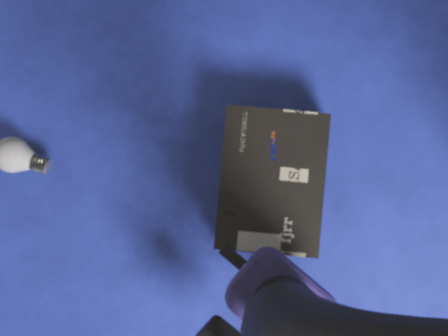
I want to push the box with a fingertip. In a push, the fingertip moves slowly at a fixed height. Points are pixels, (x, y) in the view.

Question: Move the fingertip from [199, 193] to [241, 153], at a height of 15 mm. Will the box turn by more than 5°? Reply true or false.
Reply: true
